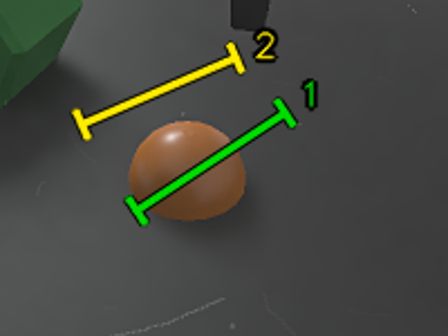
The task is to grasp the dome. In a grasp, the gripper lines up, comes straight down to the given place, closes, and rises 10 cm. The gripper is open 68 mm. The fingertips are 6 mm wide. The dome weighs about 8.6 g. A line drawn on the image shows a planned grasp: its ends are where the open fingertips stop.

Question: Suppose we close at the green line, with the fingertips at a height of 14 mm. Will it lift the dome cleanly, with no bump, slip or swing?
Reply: No
